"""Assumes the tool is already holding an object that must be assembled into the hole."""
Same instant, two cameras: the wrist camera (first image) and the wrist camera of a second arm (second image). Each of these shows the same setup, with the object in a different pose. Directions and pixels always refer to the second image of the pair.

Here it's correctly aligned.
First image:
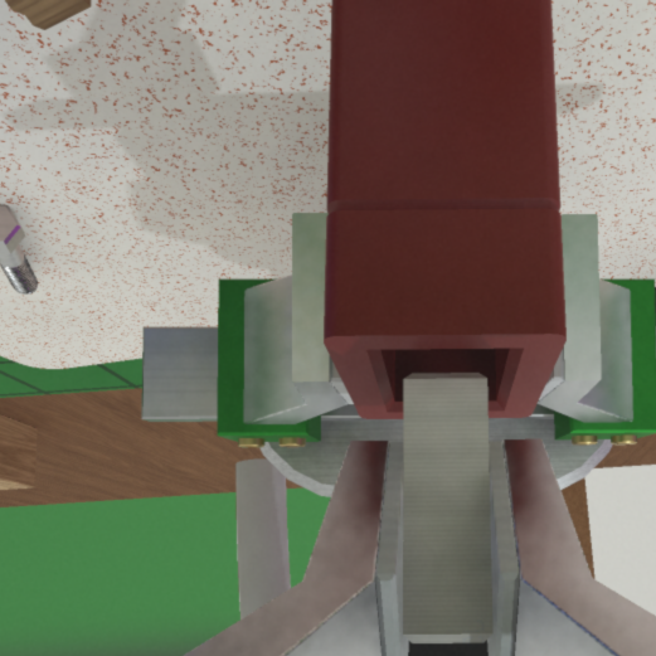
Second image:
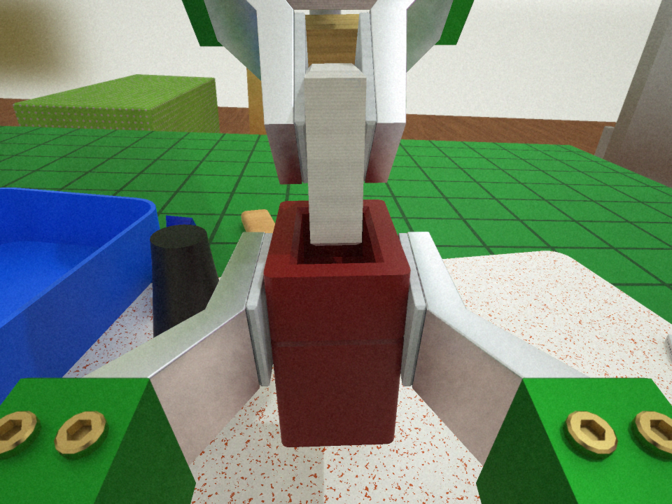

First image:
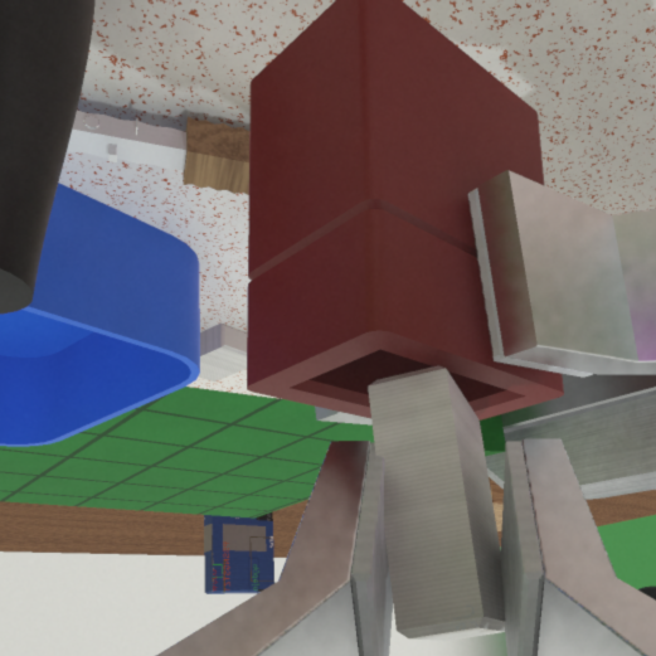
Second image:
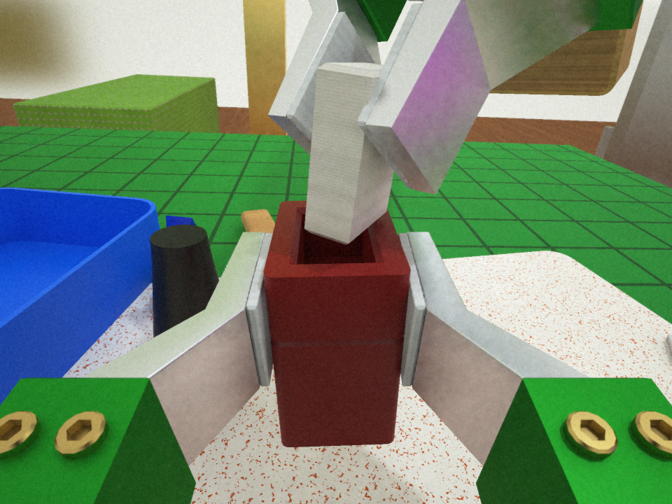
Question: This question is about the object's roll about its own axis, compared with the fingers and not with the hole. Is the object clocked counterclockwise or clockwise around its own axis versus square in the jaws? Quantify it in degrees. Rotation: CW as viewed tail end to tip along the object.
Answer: Counterclockwise, 14 deg
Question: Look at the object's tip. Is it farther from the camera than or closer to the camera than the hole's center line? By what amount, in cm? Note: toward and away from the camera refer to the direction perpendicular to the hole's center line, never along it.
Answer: 0.0 cm
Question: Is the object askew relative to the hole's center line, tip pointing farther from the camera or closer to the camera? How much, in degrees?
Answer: 0 deg
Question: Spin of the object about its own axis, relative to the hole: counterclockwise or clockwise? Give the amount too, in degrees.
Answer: Clockwise, 29 deg
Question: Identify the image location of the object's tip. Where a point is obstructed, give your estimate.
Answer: [347, 223]
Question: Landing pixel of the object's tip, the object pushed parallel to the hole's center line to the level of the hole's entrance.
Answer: [347, 230]
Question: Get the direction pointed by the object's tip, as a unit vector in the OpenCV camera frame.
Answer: [-0.11, 0.87, 0.47]
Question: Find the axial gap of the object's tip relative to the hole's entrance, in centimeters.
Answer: 0.2 cm
